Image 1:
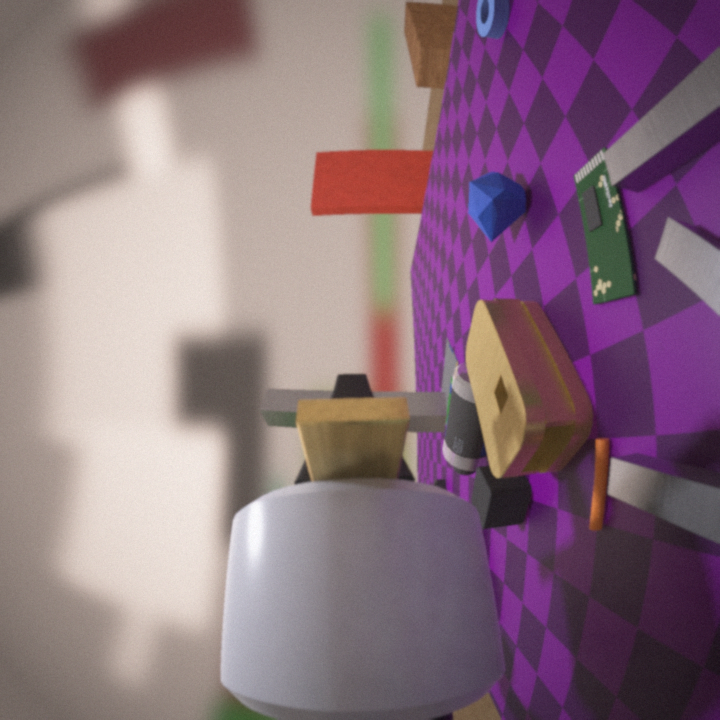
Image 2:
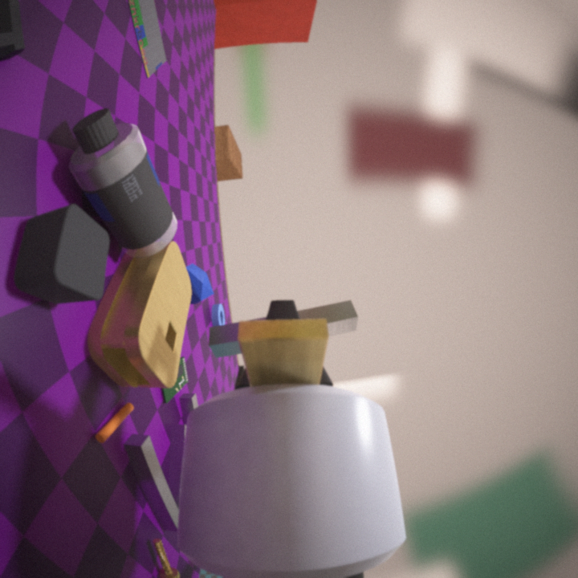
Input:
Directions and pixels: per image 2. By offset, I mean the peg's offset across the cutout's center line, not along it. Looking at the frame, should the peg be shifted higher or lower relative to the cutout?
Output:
Higher
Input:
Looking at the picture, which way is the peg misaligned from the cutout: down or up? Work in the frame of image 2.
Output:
Down
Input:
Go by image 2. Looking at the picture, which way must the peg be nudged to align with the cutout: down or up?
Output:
Up
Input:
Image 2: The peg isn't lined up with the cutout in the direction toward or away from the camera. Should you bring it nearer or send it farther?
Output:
Farther
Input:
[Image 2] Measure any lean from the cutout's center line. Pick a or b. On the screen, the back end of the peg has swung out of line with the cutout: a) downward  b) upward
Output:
b
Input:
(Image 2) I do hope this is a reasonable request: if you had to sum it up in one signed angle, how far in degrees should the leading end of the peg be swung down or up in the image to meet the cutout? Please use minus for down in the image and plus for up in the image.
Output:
+6°
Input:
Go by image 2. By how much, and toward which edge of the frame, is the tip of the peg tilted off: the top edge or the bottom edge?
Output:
6° toward the bottom edge
